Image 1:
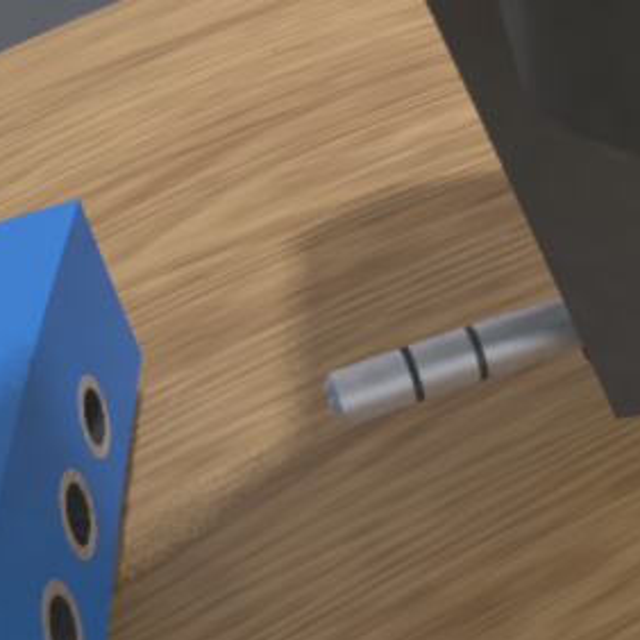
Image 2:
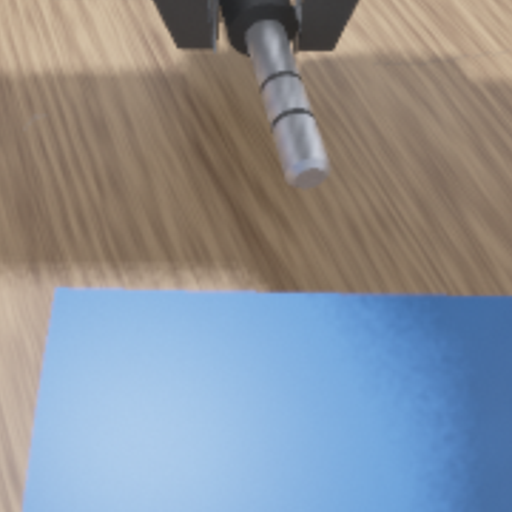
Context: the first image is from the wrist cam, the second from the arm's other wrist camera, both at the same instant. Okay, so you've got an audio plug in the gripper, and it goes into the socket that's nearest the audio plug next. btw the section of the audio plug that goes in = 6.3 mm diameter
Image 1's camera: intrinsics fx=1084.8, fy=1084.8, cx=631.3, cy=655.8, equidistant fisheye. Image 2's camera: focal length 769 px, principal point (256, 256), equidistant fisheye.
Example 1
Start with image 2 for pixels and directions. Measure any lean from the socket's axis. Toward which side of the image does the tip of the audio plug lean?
Right
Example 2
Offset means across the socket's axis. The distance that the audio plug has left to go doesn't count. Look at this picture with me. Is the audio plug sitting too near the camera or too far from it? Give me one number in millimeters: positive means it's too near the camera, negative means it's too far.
-2.2 mm
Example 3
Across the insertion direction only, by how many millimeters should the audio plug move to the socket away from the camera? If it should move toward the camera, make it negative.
-2.2 mm
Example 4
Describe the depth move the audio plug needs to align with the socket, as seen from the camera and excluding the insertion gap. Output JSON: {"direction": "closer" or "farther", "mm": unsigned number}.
{"direction": "closer", "mm": 2.2}
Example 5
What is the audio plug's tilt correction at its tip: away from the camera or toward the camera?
The tip needs 2° toward the camera.
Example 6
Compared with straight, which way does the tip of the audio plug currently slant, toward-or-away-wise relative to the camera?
Away from the camera
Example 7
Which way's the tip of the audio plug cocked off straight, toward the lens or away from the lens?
Away
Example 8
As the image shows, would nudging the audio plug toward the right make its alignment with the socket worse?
Yes
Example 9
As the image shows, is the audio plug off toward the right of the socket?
Yes
